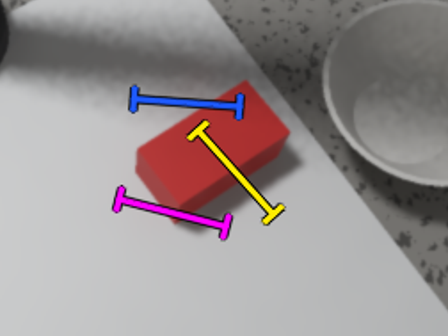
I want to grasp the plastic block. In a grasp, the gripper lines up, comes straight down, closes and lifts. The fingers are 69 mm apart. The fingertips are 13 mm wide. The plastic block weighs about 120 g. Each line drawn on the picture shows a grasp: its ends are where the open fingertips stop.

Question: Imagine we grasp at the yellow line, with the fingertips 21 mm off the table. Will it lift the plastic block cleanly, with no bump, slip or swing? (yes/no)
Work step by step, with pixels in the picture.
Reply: Open fingertips: (198, 130) and (273, 214)
Way in: a finger hits the plastic block at (190, 124).
Answer: no
